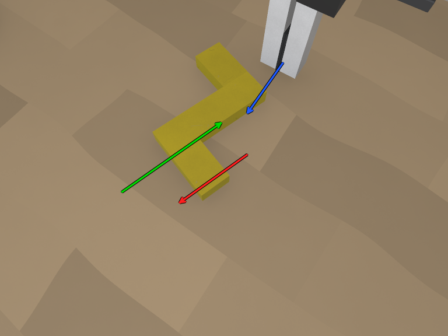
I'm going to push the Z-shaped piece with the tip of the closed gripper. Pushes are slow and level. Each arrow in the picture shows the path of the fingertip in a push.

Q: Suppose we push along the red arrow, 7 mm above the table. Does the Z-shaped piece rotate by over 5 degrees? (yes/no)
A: yes
